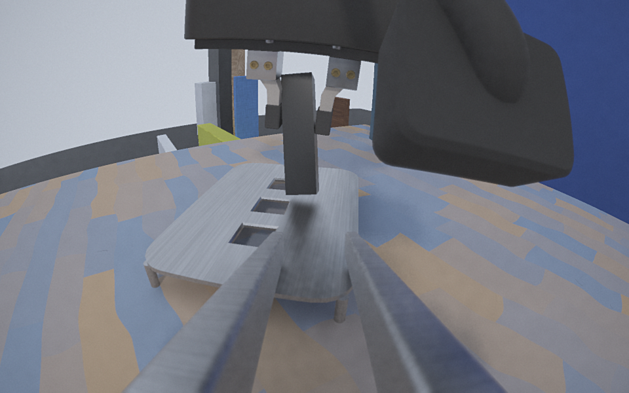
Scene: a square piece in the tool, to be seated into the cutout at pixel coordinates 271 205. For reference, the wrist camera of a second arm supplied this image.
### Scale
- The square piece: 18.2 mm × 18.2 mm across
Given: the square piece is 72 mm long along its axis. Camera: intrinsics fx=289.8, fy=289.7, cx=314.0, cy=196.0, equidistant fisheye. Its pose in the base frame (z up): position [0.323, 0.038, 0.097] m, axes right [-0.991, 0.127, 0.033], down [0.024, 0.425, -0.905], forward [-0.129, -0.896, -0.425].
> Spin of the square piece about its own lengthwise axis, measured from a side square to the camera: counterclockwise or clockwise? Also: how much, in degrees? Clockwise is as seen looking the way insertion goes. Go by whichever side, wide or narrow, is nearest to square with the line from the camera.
8° clockwise

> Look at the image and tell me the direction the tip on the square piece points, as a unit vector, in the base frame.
[-0.03, 0.30, -0.95]

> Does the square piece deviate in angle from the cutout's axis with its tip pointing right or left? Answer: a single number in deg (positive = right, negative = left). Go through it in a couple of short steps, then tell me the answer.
Tip at [303, 192]
50 mm back along its center line: [299, 111]
If it were straight, that would be at [304, 111]
The difference has a component of 3.9 px left
At about 1.72 px/mm, that's 3.9 / 1.72 = 2.3 mm
Its upper end leans asin(2.3 / 50) = 3° that way, so its tip points right
Answer: 3

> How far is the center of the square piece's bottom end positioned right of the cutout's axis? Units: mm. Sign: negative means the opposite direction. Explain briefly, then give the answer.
Tip at [303, 192], cutout at [271, 205]
Gap along the axis ≈ 6.5 mm
Pushed straight in, it lands at [302, 202]
Its miss has a component of 31.4 px right
Scale that way ≈ 1.62 px/mm
Offset = 31.4 / 1.62 = 19.4 mm
Answer: 19.4

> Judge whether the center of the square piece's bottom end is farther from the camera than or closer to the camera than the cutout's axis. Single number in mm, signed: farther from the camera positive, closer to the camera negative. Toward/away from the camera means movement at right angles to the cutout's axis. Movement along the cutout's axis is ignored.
3.5

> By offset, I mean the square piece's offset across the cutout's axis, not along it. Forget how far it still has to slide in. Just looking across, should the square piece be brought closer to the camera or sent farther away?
closer

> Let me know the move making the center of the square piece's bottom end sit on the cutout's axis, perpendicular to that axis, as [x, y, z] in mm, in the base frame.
[19.5, 2.7, 0.0]

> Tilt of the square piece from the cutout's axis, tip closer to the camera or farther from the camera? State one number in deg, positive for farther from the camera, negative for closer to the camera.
-17

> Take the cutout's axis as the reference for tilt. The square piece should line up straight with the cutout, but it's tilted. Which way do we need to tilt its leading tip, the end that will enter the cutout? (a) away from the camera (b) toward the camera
a

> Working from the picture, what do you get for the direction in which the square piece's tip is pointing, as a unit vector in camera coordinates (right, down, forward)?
[0.04, 0.99, 0.14]

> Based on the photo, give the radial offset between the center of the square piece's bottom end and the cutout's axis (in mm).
19.7
